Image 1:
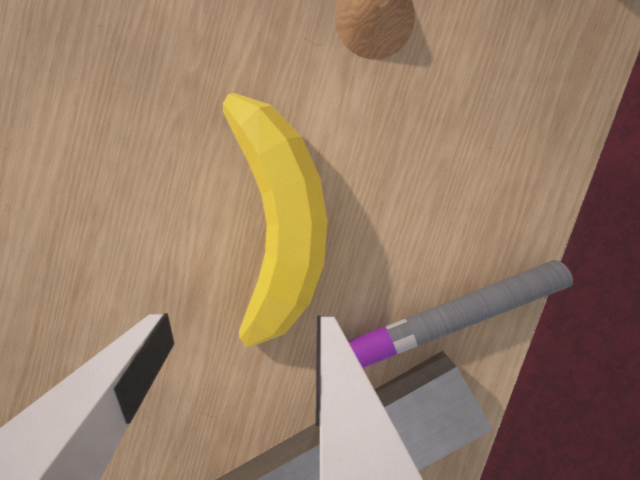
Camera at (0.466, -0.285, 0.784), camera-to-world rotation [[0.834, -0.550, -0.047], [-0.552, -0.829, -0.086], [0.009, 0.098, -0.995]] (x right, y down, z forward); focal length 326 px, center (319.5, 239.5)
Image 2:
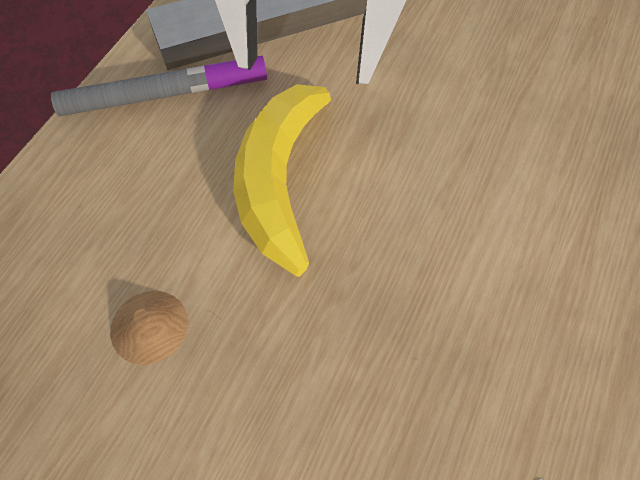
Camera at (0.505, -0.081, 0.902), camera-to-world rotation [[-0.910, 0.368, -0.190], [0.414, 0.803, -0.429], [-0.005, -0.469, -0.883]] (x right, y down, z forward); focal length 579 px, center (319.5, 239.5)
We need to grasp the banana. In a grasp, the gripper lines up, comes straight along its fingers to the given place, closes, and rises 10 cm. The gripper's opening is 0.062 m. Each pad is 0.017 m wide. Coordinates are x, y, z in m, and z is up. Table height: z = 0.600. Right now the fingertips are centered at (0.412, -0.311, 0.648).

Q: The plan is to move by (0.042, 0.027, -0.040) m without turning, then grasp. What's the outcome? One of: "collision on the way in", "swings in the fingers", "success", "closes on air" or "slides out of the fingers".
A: success

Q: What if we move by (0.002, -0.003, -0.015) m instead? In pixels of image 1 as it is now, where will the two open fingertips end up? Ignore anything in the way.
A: (192, 319) and (323, 321)

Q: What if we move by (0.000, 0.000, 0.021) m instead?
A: (145, 350) and (316, 352)
